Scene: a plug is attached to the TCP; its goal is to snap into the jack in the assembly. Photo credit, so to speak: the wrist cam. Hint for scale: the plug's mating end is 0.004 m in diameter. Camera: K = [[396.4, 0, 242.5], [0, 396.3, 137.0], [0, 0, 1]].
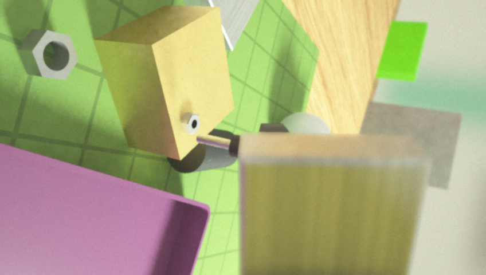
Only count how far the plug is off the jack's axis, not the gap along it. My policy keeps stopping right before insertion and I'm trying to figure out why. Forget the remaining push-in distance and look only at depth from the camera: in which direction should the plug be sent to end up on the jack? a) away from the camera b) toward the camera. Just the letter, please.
a
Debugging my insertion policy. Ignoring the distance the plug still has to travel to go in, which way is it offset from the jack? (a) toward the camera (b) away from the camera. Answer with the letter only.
a
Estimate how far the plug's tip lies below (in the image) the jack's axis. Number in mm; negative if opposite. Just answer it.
5
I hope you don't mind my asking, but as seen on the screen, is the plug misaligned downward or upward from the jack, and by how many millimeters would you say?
Downward, 5 mm
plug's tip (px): [197, 137]
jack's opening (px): [194, 124]
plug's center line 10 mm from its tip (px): [217, 142]
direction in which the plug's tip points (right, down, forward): [-0.88, -0.18, 0.43]
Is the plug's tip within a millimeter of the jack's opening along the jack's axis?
no
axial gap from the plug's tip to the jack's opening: 6 mm
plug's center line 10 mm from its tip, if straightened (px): [217, 141]
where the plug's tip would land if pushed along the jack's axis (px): [185, 134]
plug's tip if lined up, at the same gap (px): [206, 126]
